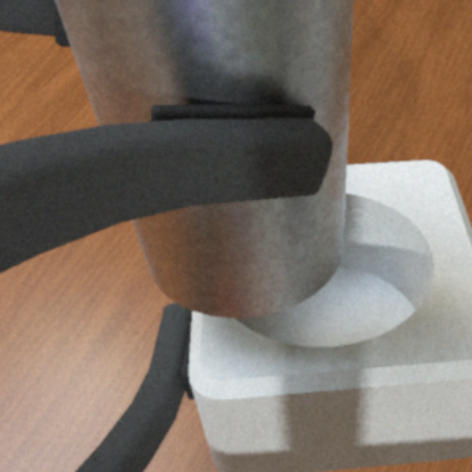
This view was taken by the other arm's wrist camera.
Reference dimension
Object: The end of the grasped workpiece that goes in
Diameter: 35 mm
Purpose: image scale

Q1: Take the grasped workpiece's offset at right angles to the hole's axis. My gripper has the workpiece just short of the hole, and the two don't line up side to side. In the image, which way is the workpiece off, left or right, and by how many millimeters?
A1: Left, 14 mm
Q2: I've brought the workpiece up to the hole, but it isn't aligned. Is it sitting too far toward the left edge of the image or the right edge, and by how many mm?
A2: The left edge, 14 mm
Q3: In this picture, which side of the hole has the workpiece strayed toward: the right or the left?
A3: It has strayed toward the left.
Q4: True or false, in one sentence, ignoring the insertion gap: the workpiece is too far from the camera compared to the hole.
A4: False, it is not too far from the camera.
